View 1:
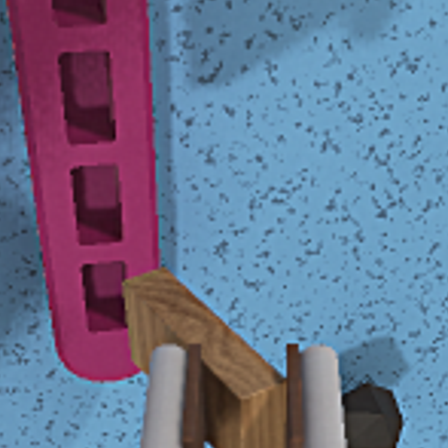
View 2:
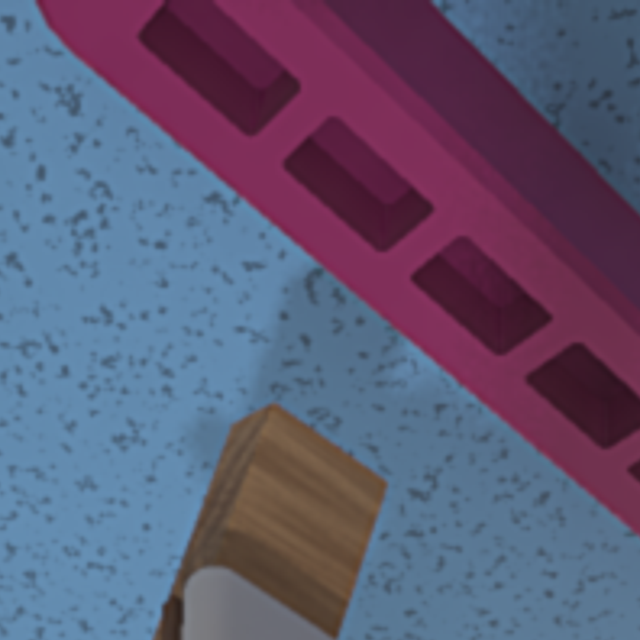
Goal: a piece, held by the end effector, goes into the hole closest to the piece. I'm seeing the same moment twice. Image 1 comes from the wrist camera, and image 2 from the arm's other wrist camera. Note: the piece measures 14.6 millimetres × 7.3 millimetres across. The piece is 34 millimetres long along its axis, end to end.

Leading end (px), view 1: (147, 314)
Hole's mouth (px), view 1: (97, 205)
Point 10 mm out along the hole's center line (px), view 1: (104, 233)
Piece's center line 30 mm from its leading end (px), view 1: (251, 418)
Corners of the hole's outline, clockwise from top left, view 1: (69, 167), (118, 163), (124, 241), (78, 246)
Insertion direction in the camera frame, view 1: [-0.24, -0.66, 0.71]
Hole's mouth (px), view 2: (358, 187)
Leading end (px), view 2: (310, 452)
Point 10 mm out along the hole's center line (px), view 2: (350, 244)
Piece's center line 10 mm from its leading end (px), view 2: (279, 542)
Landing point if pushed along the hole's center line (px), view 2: (347, 214)
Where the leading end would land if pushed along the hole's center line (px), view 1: (115, 196)
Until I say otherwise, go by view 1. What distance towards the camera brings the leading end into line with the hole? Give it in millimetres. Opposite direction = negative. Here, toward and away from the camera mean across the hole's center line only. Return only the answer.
-1
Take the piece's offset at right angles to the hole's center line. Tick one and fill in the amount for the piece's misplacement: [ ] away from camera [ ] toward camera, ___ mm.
Toward camera, 1 mm
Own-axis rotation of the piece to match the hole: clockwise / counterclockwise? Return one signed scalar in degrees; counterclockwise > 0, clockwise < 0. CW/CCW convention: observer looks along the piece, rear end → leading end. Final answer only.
-2
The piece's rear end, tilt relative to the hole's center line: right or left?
Right
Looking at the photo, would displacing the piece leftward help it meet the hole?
Yes
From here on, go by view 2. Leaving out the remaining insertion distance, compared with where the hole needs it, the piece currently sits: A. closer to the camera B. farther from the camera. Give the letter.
B
